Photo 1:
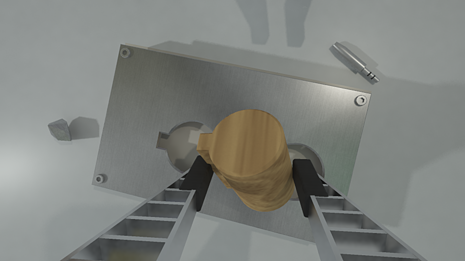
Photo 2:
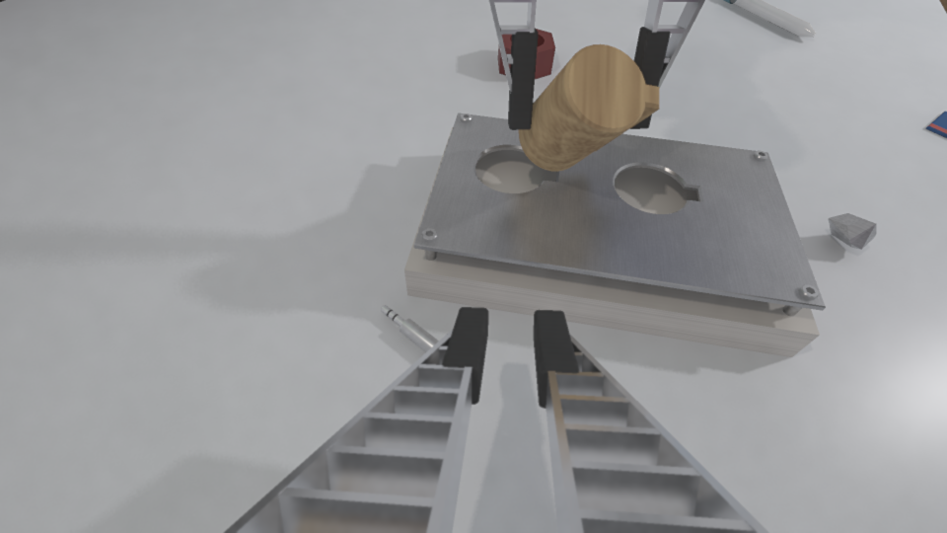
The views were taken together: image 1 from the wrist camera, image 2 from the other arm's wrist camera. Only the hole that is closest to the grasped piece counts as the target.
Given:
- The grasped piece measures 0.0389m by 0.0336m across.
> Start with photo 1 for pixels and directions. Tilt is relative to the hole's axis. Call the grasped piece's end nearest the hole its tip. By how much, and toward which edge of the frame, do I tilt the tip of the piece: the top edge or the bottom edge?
32.4° toward the top edge
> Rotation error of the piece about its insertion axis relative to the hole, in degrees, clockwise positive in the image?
-11.1
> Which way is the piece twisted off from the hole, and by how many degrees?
Counterclockwise, 11.1°
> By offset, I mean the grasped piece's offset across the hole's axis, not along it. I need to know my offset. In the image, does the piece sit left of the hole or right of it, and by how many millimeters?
Left of it, 18.3 mm
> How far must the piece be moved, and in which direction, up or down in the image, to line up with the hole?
4.6 mm up
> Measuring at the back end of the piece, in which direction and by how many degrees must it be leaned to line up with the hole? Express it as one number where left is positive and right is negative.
-10.9°
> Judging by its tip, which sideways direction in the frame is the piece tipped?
Right
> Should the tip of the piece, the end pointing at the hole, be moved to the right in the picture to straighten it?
No
